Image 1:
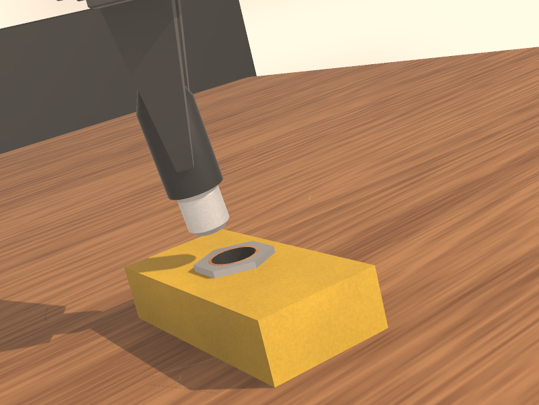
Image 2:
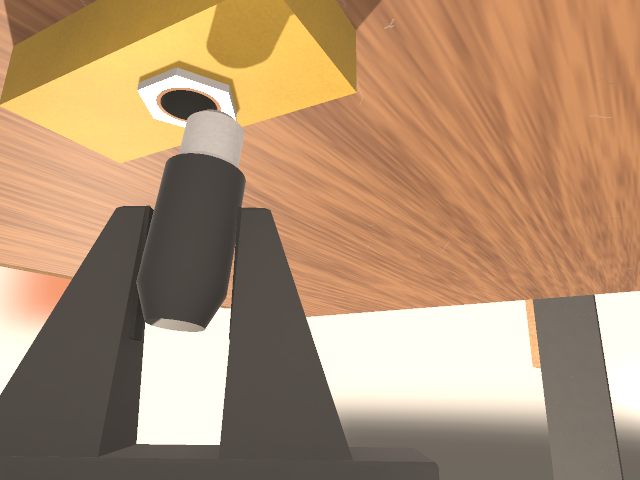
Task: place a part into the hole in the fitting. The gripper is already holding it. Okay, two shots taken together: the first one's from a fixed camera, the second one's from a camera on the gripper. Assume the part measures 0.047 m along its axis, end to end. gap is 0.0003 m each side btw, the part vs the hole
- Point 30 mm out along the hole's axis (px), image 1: (208, 158)

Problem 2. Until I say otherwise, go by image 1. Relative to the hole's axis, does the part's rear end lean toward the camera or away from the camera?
Toward

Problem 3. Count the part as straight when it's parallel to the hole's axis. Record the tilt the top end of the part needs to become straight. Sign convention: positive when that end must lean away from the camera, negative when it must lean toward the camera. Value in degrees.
4.0°

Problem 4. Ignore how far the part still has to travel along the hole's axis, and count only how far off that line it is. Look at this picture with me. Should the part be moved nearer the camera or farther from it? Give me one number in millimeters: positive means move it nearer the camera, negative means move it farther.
+8.6 mm
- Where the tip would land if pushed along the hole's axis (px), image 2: (219, 94)
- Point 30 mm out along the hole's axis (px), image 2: (176, 222)
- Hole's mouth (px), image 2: (189, 106)
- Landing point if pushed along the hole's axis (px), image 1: (216, 251)
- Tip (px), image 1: (211, 229)
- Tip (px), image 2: (217, 122)
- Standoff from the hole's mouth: 7.2 mm
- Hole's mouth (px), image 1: (233, 255)
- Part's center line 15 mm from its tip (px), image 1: (194, 184)

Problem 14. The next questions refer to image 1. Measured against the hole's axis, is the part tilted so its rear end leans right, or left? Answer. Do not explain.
Left

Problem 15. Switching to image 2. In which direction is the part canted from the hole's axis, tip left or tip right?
Right
